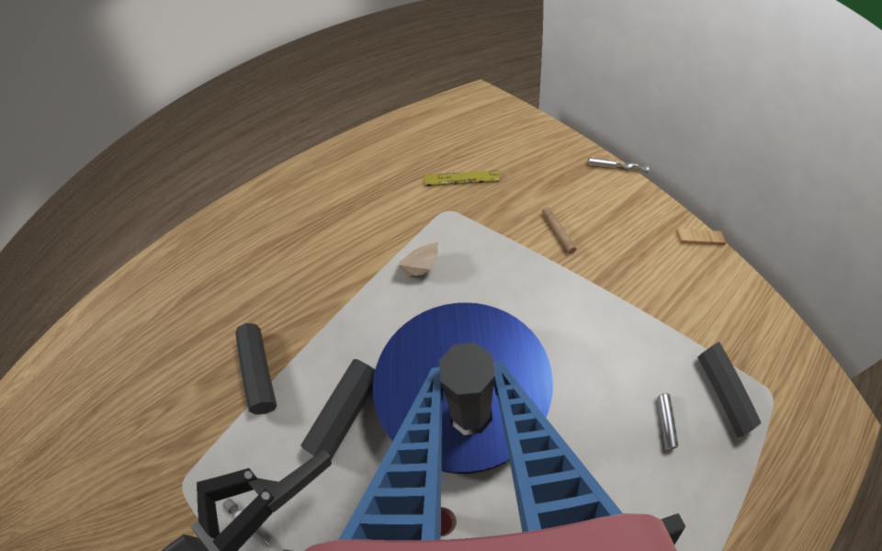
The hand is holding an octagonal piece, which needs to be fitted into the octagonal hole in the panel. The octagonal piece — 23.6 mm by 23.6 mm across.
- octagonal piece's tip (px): x=470, y=411
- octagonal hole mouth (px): x=471, y=414
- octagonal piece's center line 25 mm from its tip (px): x=469, y=401
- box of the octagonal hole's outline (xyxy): [450, 394, 492, 434]
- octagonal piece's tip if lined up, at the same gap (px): x=470, y=412
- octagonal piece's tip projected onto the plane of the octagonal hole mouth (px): x=471, y=414

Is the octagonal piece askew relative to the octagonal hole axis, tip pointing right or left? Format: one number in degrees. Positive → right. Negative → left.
0
